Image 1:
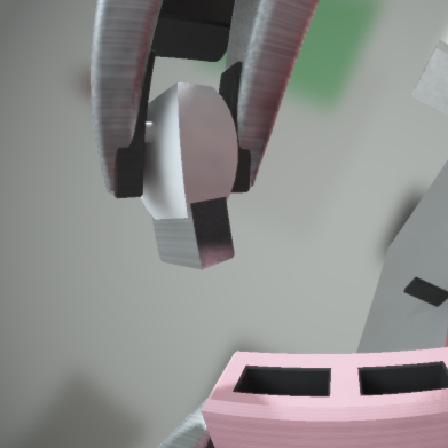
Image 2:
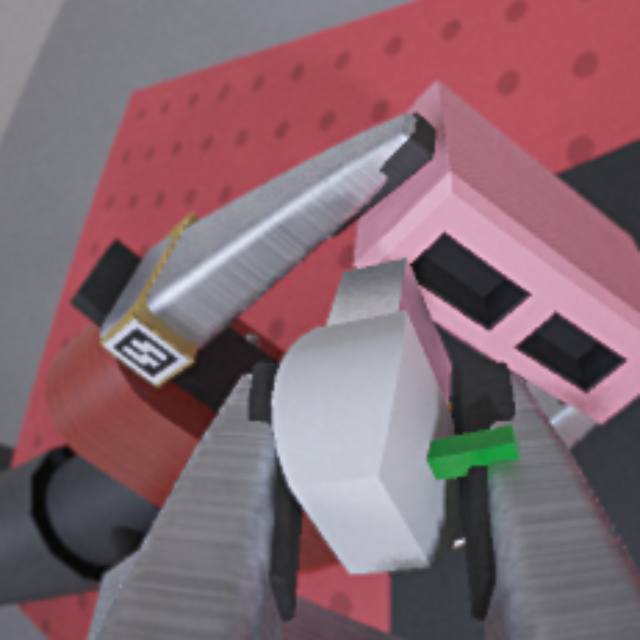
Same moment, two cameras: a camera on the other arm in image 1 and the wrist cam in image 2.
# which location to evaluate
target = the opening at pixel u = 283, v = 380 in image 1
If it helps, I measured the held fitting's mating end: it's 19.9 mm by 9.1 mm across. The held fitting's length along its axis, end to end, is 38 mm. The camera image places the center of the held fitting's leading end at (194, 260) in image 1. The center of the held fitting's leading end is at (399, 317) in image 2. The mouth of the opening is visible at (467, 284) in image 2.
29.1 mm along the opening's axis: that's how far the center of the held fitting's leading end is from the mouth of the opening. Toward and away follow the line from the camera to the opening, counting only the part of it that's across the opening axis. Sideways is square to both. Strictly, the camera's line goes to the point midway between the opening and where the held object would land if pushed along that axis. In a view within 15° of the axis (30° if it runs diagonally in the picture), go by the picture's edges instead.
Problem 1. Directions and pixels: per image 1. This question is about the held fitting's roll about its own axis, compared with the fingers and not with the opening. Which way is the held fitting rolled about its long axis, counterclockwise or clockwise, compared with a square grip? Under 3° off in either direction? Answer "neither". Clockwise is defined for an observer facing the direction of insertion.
counterclockwise
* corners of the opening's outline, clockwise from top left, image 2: (405, 271), (444, 235), (527, 295), (489, 328)
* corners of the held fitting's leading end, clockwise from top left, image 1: (162, 261), (189, 252), (233, 257), (201, 269)
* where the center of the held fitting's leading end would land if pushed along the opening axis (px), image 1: (214, 368)
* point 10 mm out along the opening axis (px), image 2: (472, 316)
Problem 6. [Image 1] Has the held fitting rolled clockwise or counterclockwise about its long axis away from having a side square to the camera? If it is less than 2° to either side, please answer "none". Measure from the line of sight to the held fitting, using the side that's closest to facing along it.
counterclockwise
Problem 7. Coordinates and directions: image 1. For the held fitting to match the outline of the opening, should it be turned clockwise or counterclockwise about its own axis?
counterclockwise
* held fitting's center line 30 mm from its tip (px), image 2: (372, 474)
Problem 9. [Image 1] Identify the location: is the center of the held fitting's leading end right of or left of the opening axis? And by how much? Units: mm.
left, 16.7 mm
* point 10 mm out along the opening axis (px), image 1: (278, 345)
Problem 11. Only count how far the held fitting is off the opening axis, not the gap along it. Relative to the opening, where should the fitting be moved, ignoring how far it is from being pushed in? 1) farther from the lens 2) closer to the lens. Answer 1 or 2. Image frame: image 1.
2
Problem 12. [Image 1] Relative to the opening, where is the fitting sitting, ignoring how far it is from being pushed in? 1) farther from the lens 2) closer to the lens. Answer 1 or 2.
1
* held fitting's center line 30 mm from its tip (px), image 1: (177, 129)
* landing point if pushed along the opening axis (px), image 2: (400, 216)
